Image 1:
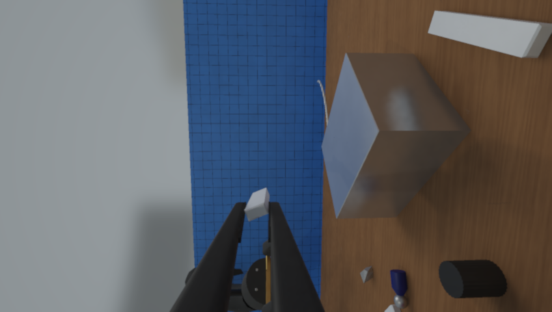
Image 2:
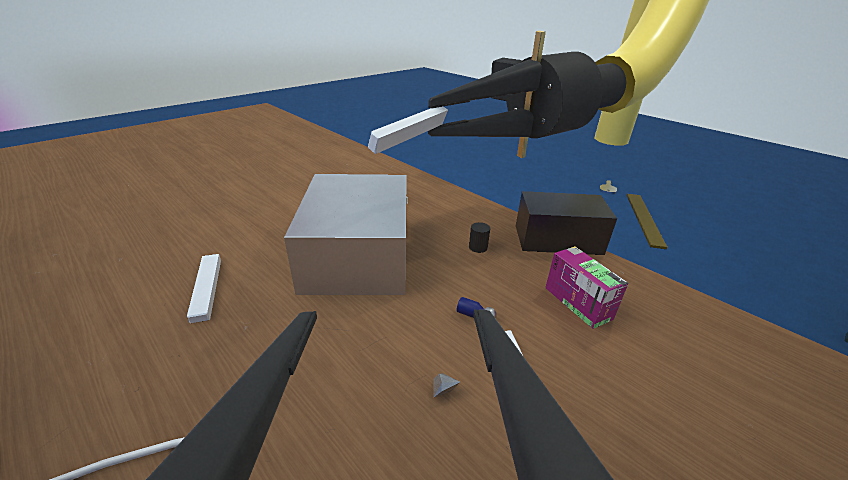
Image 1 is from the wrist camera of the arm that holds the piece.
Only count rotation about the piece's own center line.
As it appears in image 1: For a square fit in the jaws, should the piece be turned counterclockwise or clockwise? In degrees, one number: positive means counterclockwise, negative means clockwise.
-21.6
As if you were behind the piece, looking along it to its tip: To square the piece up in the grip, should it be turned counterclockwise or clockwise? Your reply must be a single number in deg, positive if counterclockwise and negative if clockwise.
-21.6
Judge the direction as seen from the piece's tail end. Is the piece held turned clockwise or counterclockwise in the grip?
Counterclockwise
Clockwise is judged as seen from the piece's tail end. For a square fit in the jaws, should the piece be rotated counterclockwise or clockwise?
Clockwise
